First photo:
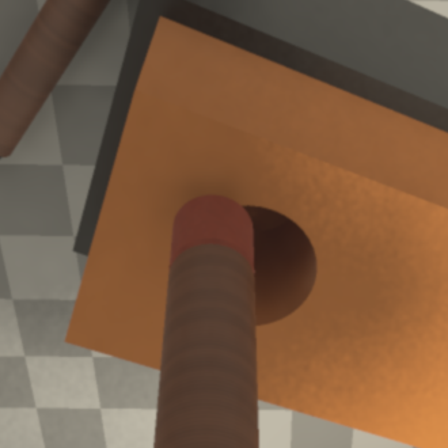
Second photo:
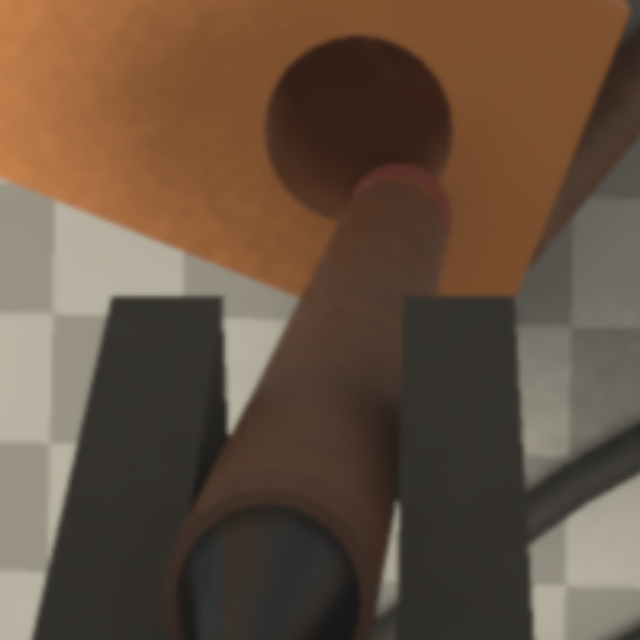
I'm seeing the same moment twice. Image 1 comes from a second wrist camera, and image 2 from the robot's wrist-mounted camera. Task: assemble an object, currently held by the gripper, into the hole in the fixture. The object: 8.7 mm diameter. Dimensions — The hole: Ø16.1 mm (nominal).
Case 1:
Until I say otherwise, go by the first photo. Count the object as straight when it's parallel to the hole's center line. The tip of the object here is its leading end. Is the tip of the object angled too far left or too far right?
Too far left
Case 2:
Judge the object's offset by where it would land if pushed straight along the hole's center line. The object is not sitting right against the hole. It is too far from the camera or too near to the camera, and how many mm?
Too near to the camera, by 6.3 mm.
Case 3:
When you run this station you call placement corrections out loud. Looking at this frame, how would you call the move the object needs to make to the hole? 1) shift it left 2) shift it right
2
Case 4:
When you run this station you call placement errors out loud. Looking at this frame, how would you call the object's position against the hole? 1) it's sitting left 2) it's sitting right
1
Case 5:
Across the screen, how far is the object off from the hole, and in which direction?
4.3 mm to the left
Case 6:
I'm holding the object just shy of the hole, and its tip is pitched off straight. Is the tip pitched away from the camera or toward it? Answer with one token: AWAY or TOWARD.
TOWARD
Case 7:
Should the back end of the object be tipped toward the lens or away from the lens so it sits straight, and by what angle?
Toward the lens, 5°
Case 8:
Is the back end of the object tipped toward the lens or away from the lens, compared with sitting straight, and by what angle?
Away from the lens, 5°
